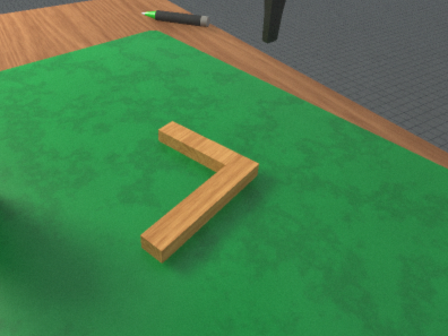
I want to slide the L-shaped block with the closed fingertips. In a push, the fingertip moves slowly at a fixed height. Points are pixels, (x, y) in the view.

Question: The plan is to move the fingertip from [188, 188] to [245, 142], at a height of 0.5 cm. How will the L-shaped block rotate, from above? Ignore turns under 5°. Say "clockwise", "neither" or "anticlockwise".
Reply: neither
